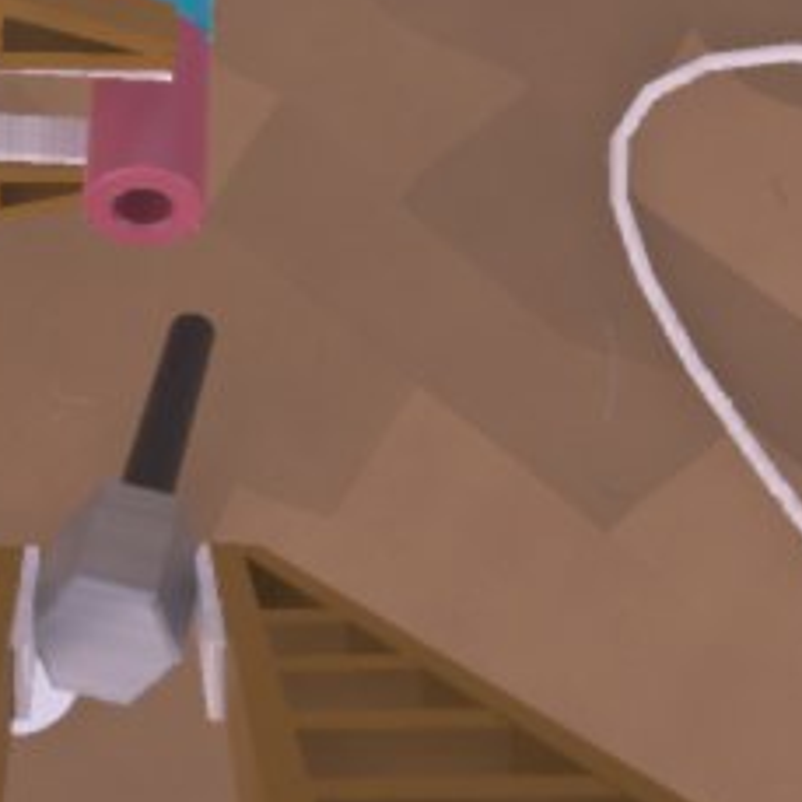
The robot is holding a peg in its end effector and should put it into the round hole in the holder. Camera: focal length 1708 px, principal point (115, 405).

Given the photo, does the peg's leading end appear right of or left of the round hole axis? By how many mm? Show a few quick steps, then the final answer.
Leading end at (191, 334), round hole at (143, 210)
Gap along the axis ≈ 11.3 mm
Pushed straight in, it lands at (195, 245)
Its miss has a component of 52.5 px right
Scale that way ≈ 9.67 px/mm
Offset = 52.5 / 9.67 = 5.4 mm
Answer: right, 5.4 mm
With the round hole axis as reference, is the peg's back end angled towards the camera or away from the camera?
towards
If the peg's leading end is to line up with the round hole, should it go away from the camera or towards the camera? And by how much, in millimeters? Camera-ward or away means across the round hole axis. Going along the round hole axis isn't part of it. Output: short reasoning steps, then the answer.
Leading end at (191, 334), round hole at (143, 210)
Gap along the axis ≈ 11.3 mm
Pushed straight in, it lands at (195, 245)
Its miss has a component of 32.8 px away from the camera
Scale that way ≈ 6.01 px/mm
Offset = 32.8 / 6.01 = 5.5 mm
Answer: towards, 5.5 mm
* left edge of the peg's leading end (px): (168, 331)
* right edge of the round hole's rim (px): (172, 211)
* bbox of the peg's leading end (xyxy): [168, 312, 215, 355]
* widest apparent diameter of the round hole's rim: 58 px
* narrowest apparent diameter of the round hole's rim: 36 px
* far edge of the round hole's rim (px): (143, 228)
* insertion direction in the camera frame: [0.05, -0.84, 0.53]
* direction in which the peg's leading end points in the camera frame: [0.16, -0.46, 0.88]
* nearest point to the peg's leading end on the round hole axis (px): (139, 300)
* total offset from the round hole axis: 7.7 mm
